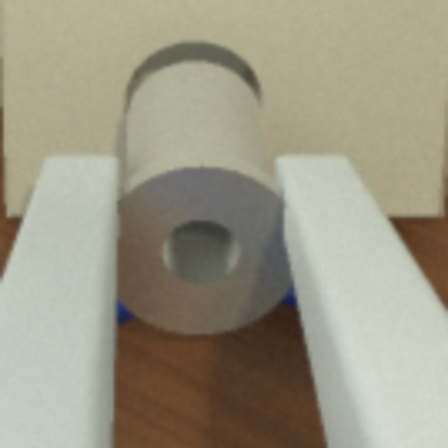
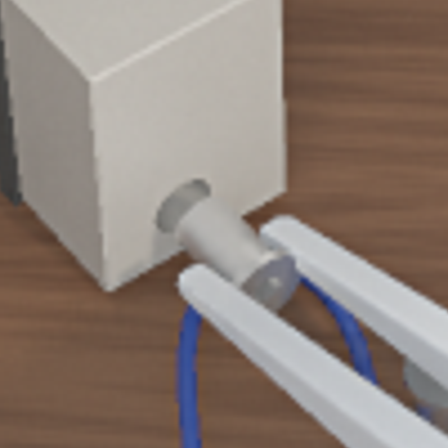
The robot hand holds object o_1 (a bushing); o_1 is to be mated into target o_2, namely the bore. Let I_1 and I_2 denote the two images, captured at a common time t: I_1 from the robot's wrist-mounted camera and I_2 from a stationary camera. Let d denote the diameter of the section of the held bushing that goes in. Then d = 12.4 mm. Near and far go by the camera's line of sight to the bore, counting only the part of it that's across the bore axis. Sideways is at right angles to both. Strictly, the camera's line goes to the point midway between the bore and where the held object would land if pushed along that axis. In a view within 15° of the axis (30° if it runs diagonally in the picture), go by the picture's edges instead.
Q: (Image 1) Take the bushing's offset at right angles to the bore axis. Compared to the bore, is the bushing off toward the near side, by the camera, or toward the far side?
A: Toward the near side, 1.9 mm.
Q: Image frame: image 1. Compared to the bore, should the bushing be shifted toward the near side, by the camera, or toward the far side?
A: Toward the far side, 1.9 mm.
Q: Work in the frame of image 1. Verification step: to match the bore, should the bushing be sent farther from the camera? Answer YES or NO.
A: YES
